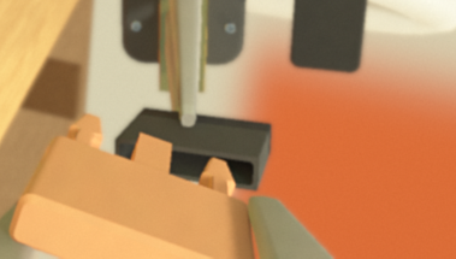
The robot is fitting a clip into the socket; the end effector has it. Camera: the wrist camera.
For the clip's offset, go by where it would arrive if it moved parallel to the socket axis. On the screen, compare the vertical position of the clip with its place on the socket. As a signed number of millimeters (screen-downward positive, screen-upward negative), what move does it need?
+16.5 mm

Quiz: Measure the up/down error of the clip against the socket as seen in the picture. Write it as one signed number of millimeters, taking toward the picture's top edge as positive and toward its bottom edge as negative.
+16.5 mm

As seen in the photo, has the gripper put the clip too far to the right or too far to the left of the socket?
It has put it too far to the right.

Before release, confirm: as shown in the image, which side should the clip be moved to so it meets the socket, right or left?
Left

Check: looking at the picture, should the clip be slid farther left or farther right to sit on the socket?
Farther left

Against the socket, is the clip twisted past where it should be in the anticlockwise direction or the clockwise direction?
clockwise

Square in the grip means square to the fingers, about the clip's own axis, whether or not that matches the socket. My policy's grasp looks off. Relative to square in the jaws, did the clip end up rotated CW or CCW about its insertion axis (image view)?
CW

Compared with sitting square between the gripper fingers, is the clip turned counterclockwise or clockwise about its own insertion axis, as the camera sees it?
Clockwise

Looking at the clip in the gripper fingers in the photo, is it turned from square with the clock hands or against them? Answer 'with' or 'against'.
with

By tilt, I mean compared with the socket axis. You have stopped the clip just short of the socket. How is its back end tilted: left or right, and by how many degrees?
Right, 13.4°

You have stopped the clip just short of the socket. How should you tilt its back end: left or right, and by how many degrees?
Left, 13.4°
